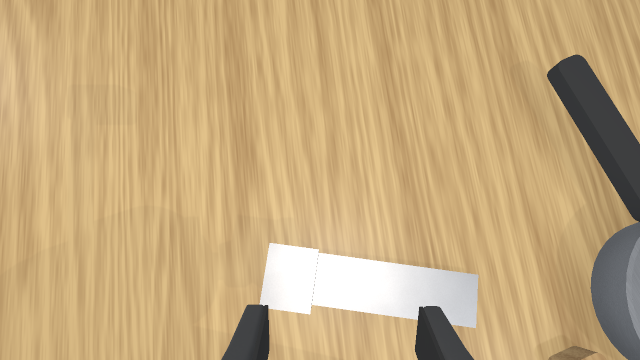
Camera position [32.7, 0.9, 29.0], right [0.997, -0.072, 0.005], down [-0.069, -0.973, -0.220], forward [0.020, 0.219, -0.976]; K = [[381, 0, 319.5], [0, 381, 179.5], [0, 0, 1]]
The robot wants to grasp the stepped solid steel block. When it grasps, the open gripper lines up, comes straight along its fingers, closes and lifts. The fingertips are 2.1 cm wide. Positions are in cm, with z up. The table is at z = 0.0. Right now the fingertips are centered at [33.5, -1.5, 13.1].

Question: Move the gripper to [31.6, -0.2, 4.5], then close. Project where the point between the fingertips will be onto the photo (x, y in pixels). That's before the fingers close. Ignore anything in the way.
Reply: [301, 285]

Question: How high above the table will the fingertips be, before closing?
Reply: 4.5 cm

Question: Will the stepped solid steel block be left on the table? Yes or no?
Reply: No

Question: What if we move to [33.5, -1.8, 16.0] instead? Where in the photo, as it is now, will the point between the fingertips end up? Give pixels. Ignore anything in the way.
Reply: [349, 351]

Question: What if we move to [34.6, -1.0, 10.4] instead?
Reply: [360, 304]

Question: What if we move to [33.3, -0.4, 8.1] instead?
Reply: [329, 290]
